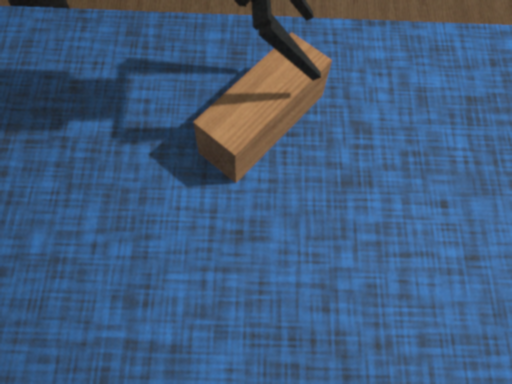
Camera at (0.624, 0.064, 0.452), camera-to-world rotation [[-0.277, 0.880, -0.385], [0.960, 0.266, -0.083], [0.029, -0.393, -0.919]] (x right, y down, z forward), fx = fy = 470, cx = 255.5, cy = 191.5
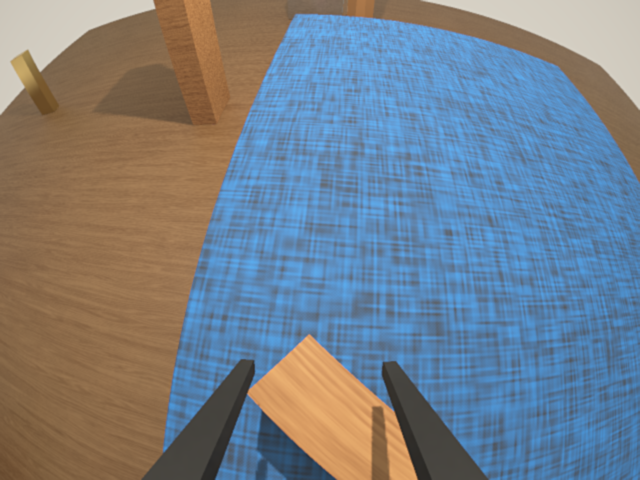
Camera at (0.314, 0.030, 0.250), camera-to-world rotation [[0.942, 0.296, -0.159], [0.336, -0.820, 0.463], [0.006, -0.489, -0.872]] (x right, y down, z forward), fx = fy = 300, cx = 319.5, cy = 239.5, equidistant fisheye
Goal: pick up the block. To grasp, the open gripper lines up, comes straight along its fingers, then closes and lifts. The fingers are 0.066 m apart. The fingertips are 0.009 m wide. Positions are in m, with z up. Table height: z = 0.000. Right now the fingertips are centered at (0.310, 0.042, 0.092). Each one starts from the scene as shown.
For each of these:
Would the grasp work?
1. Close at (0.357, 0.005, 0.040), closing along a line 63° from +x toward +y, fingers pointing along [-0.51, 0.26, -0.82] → Yes.
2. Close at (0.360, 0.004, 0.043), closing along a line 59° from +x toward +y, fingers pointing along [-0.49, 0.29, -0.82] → Yes.
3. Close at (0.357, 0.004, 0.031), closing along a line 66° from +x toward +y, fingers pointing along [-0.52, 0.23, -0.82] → Yes.
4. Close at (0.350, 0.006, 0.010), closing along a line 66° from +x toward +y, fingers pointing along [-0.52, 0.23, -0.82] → Yes.
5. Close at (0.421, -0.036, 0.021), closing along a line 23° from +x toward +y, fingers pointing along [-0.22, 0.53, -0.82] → No.
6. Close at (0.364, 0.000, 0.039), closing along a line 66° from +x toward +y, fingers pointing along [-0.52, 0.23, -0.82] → Yes.
